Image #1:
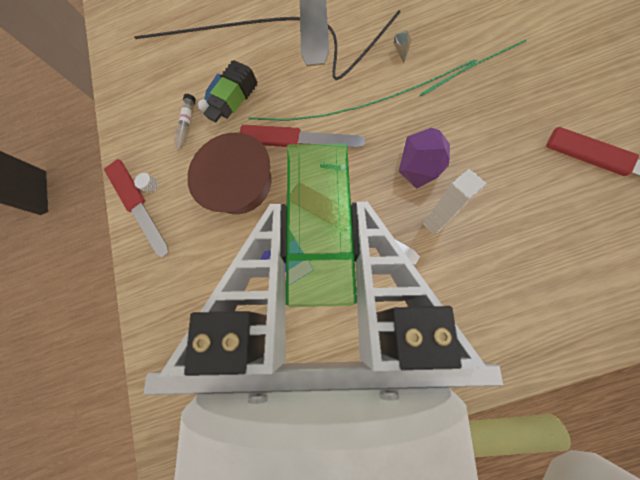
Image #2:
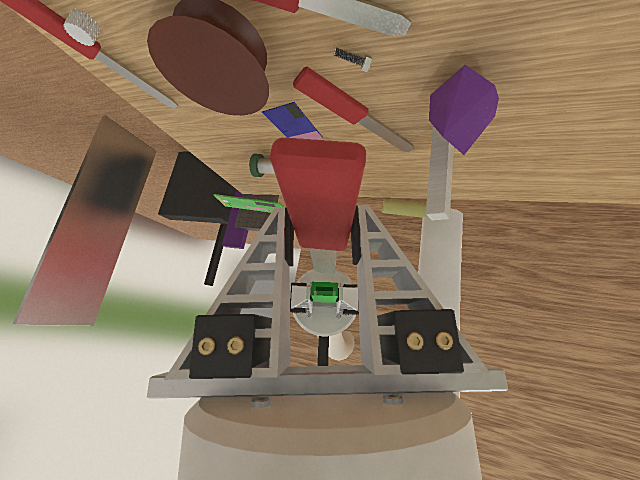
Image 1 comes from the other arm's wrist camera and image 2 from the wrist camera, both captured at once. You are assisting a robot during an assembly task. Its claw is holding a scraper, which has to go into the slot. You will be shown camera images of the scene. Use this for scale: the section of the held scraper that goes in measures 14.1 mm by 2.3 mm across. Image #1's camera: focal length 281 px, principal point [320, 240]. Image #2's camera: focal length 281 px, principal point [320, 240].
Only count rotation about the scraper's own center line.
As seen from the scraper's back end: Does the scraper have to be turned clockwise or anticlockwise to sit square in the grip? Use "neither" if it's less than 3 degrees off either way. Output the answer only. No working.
anticlockwise
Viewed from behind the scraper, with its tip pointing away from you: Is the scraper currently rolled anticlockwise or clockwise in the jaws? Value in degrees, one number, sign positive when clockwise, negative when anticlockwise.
7
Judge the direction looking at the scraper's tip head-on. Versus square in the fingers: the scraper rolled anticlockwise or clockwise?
anticlockwise
